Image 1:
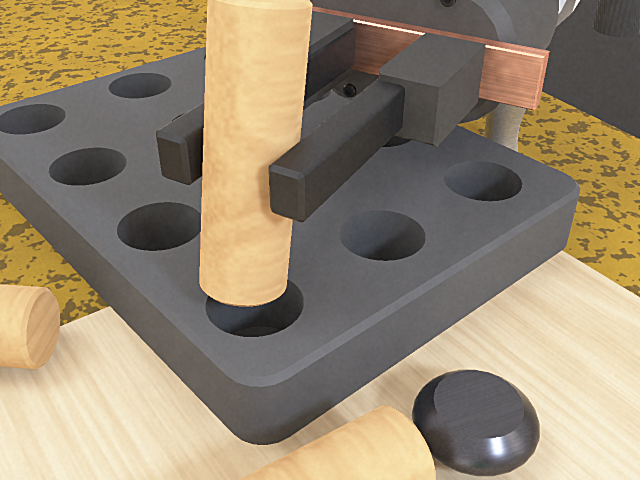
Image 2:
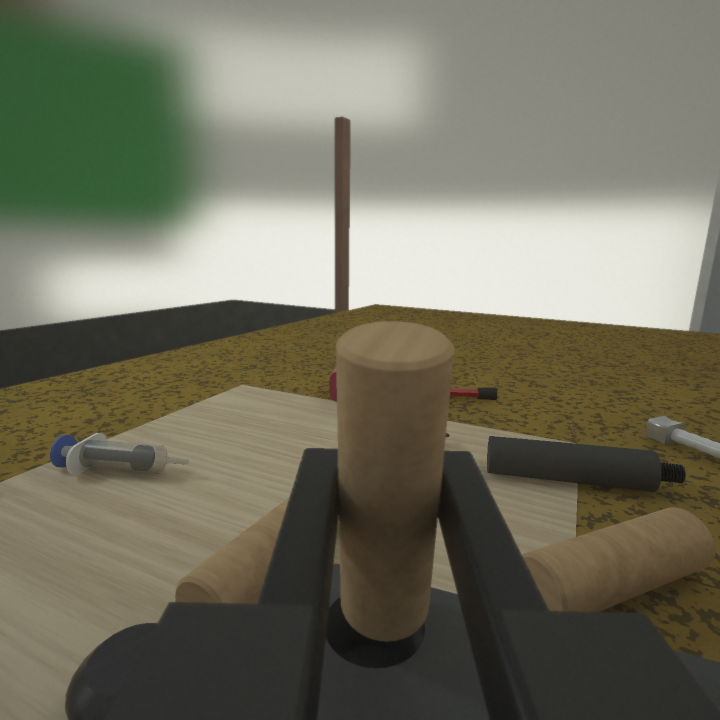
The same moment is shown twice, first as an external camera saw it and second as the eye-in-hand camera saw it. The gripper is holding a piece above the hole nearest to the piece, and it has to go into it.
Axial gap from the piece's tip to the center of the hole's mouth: 6 mm
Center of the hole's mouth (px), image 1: (254, 302)
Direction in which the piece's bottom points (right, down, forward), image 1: [-0.10, 0.89, 0.45]
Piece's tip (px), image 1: (243, 285)
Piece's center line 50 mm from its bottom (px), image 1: (253, 112)
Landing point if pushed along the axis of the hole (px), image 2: (384, 620)
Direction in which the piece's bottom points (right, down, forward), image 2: [0.00, 0.91, 0.42]
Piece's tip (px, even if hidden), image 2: (384, 601)
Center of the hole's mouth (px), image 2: (374, 623)
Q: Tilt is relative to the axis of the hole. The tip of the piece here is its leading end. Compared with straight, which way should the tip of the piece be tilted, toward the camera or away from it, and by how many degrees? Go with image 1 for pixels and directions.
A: Away from the camera, 8°
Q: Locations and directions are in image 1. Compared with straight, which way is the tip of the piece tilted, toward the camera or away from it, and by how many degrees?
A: Toward the camera, 8°
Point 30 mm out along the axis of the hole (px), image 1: (249, 215)
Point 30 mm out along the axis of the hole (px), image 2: (376, 528)
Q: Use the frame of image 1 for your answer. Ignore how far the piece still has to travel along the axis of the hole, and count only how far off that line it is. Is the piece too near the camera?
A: No
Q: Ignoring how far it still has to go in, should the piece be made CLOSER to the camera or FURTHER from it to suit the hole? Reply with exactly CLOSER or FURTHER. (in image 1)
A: CLOSER
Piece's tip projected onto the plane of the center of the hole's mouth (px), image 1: (244, 302)
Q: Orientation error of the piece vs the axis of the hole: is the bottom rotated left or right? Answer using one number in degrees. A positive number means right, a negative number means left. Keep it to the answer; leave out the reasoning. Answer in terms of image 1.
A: -7
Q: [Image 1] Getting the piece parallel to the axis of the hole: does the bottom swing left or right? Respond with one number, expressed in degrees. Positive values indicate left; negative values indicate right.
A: -7
